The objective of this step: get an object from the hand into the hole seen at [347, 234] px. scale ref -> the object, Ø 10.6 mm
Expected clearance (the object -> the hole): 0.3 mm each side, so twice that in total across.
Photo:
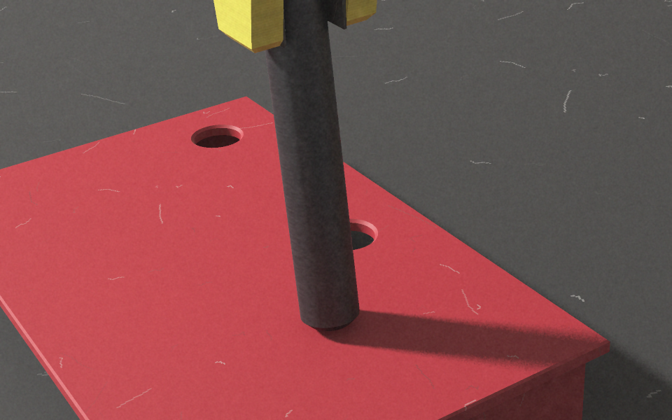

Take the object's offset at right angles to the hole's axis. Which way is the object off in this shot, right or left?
It's off to the left.
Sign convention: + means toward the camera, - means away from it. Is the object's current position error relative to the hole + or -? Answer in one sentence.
The error is +.
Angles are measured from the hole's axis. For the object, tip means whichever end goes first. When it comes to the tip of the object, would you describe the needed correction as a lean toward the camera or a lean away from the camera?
Away
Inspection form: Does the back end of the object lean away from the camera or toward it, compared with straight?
The back end leans 7° away from the camera.
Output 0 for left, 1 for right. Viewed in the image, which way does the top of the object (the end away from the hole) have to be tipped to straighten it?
1
